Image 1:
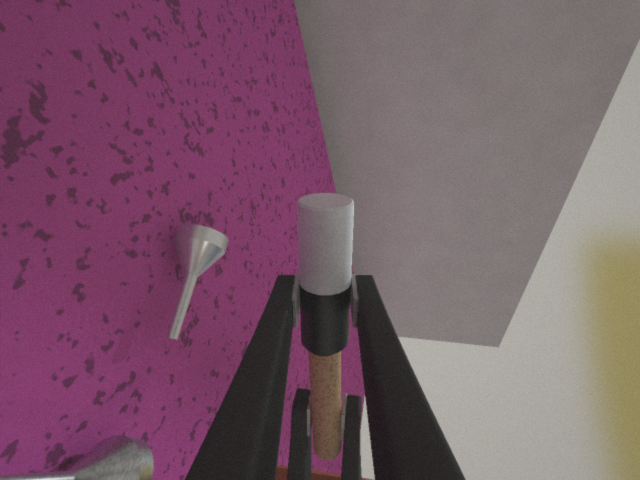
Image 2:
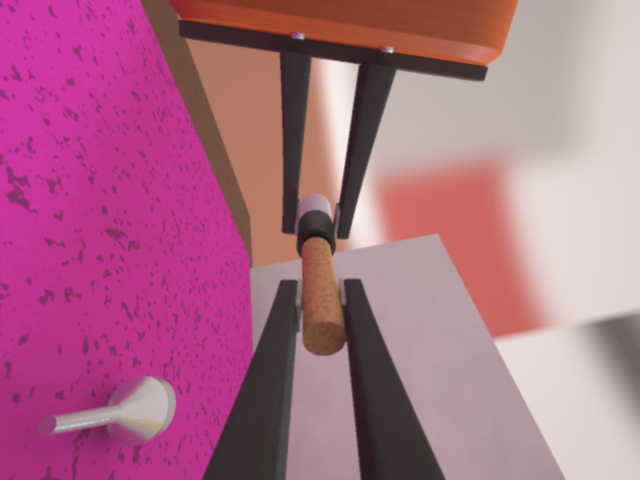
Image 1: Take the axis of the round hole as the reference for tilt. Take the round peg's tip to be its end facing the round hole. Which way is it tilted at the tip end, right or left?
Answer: left
